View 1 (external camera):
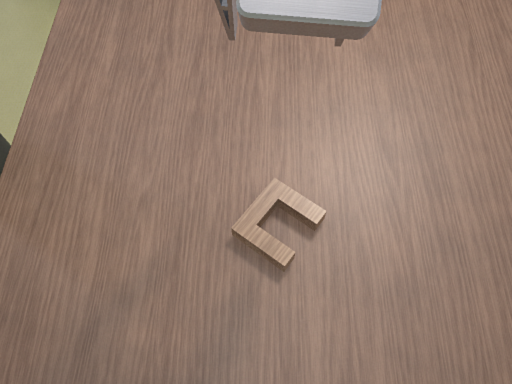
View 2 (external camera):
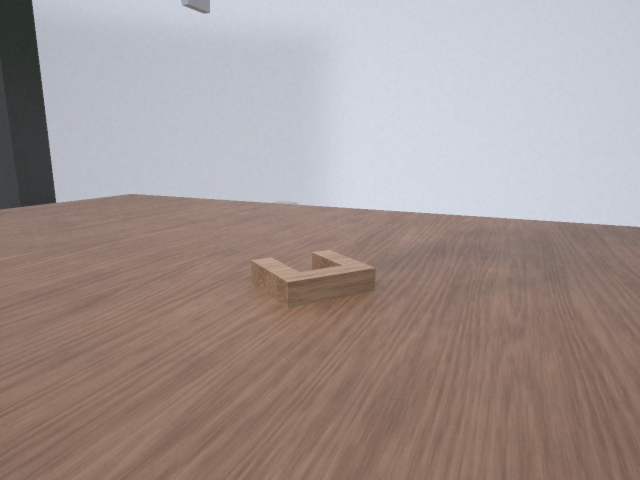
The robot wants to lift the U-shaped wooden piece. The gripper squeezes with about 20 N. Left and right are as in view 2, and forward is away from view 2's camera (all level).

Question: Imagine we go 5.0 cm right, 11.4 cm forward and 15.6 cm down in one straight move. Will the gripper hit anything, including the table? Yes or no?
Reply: No
